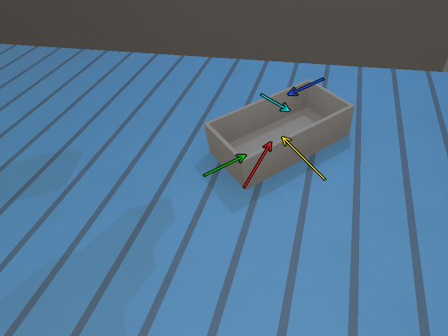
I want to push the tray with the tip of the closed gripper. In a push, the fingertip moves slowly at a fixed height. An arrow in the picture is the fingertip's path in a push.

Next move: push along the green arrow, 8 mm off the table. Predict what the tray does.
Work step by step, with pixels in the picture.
The push goes from (204, 175) to (245, 155).
In the picture, it goes mostly right.
The center of mass is at (280, 133).
The push's line passes through the center of mass.
Pushing right, through the center of mass, slides it with almost no turn.
Answer: It slides along with almost no turn.
